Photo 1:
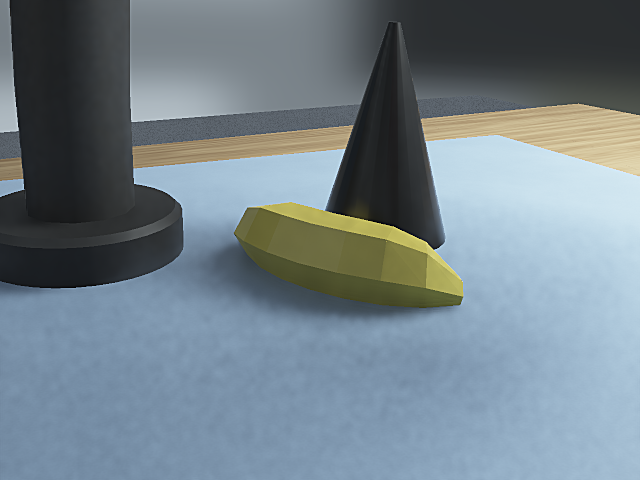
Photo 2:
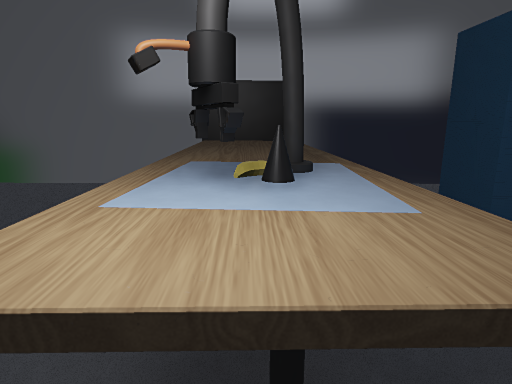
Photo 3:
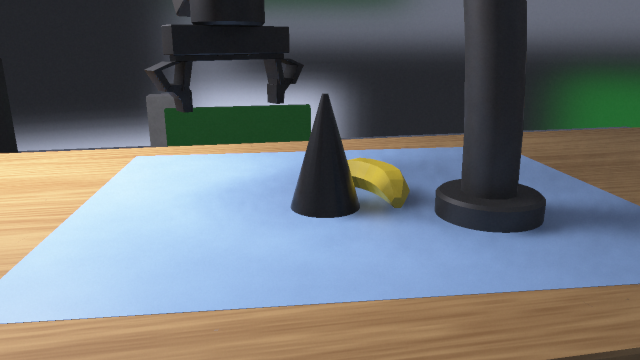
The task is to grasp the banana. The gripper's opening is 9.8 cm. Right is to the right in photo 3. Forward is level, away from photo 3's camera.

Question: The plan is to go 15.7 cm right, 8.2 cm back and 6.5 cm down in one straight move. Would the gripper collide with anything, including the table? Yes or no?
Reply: Yes
